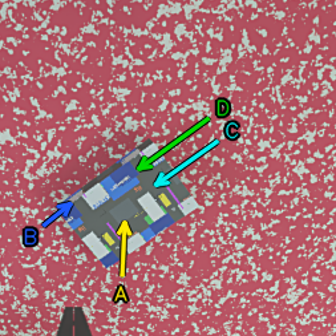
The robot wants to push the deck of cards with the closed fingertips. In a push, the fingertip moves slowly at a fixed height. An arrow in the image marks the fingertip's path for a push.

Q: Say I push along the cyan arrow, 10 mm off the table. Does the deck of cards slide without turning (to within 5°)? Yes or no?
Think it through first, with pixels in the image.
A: The push goes from (216, 141) to (156, 184).
In the image, it goes mostly left.
The center of mass is at (127, 205).
The push's line passes through the center of mass.
Pushing left, through the center of mass, slides it with almost no turn.
Answer: Yes
